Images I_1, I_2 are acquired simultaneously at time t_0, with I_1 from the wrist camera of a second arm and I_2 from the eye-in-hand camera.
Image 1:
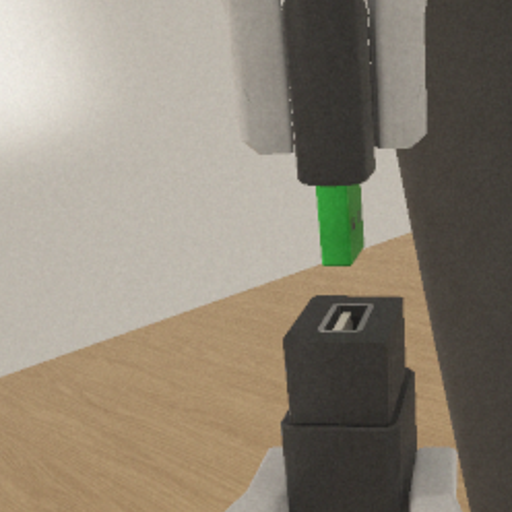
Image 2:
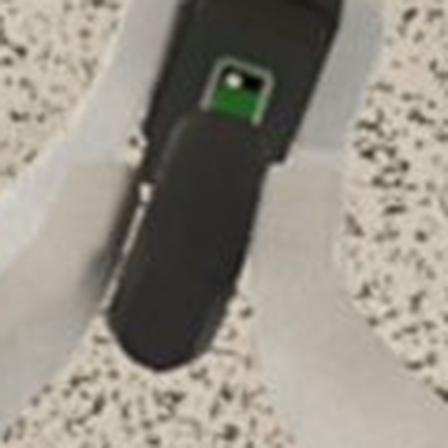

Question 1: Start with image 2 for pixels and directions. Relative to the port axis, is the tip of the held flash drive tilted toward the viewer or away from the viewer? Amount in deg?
0°

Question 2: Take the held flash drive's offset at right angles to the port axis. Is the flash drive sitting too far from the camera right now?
No

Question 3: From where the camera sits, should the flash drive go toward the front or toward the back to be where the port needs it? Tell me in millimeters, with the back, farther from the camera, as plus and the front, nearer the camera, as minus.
+1.9 mm

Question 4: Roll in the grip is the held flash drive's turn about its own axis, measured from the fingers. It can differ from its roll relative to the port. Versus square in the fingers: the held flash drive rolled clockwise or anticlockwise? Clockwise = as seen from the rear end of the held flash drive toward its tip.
clockwise
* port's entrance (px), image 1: (346, 317)
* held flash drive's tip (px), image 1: (344, 256)
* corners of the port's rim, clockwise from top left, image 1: (338, 305), (368, 305), (356, 330), (323, 330)
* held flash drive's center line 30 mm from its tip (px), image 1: (328, 46)
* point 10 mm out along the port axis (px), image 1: (342, 254)
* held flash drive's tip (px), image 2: (222, 135)
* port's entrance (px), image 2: (227, 118)
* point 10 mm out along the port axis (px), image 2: (217, 154)
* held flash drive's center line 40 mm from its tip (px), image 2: (167, 314)
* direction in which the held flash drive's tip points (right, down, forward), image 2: [-0.01, -0.36, 0.93]
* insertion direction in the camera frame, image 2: [-0.01, -0.37, 0.93]
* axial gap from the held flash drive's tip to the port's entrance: 9.1 mm
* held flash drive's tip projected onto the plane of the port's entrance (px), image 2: (231, 103)
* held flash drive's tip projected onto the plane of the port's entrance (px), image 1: (347, 313)

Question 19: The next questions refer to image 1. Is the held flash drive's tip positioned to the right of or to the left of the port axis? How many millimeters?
right, 0.2 mm
